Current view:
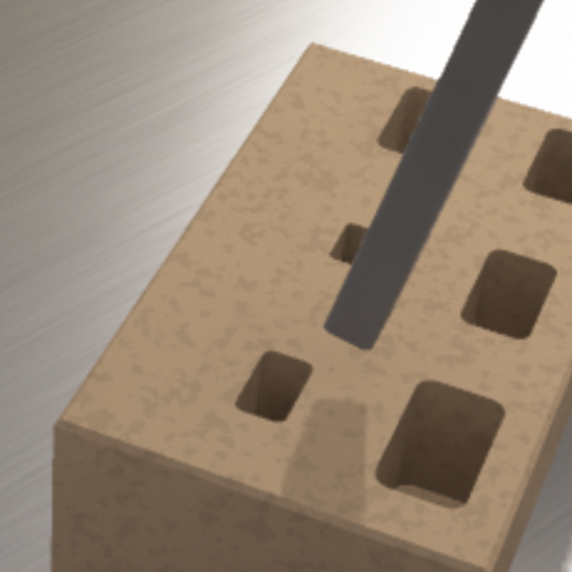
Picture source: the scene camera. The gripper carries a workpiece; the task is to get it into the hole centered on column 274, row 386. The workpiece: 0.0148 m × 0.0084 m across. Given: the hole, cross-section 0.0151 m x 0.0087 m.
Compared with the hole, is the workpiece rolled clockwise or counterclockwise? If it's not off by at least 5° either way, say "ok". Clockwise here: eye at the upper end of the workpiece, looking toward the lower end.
ok
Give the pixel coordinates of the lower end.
x=357, y=321
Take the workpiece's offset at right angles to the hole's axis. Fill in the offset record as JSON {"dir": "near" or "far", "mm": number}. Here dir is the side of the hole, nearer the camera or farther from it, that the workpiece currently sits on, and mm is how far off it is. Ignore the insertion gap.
{"dir": "far", "mm": 6.1}
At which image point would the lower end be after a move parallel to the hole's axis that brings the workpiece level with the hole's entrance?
x=348, y=370
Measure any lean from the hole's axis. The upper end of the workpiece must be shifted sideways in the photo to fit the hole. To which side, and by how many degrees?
Left, 14°
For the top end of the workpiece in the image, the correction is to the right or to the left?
left
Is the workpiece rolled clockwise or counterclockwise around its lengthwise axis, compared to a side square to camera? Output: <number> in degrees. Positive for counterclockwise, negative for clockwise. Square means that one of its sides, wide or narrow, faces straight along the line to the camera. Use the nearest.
-2
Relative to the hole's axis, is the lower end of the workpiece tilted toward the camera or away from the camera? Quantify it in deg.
toward, 10°
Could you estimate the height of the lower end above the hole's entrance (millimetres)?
10.8 mm
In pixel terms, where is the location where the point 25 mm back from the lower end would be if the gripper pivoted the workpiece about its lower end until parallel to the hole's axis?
x=379, y=196
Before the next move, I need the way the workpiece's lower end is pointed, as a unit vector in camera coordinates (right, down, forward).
[-0.31, 0.74, 0.60]
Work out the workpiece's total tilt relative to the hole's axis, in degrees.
17°
